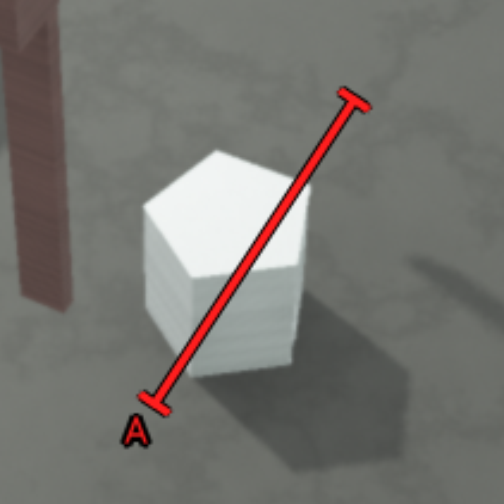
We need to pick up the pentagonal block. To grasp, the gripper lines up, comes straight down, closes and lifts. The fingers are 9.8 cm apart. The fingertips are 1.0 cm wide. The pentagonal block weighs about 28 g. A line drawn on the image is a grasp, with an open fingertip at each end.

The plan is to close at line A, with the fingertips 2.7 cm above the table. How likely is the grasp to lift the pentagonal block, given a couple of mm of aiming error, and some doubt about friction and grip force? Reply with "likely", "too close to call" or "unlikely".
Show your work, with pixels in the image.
Open fingertips: [154, 403] and [354, 99]
Way in: clear.
The fingers overlap it by 0.8 cm from their tips.
Width at the pads: 3.2 cm
Once gripped, the pads press on it about 20° from head-on.
Weight: about 28 g
Center of mass: [230, 267], 0.6 cm horizontally from the middle of where it's gripped
The pads can hold that.
Answer: likely
